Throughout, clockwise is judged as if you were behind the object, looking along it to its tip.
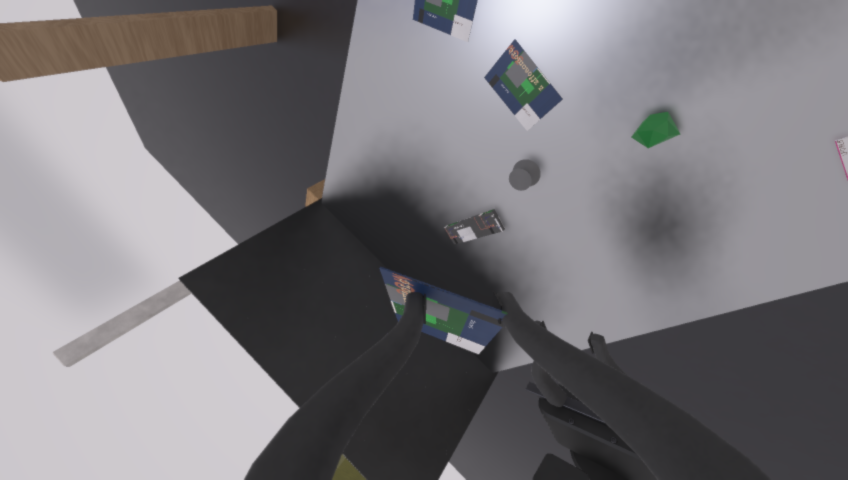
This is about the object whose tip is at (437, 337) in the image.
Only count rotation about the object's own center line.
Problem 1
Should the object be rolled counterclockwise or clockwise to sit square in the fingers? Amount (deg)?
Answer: 21° counterclockwise
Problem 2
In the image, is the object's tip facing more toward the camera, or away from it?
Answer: away
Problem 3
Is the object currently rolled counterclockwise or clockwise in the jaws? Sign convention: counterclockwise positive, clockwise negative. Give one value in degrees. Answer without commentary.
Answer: -21
